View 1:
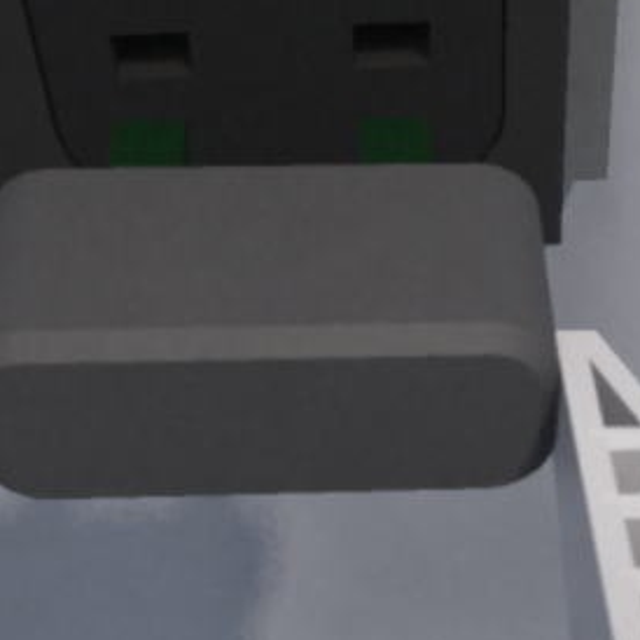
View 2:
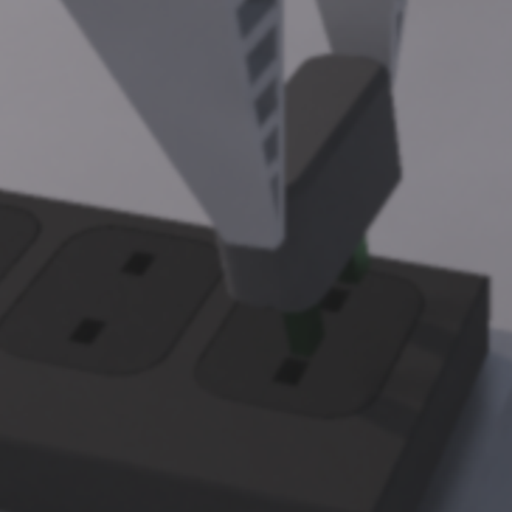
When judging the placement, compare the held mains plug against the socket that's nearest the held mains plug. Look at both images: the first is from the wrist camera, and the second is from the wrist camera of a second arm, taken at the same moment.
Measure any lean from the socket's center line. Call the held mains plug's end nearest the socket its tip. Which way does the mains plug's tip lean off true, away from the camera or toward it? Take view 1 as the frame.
Away

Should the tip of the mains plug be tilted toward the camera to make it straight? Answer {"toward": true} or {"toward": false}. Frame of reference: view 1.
{"toward": true}

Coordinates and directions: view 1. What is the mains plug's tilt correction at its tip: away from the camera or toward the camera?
The tip needs 5° toward the camera.

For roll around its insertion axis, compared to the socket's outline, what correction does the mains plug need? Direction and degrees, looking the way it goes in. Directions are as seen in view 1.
Counterclockwise 2°

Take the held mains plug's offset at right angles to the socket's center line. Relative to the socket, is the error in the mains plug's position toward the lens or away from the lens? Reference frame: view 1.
Away from the lens
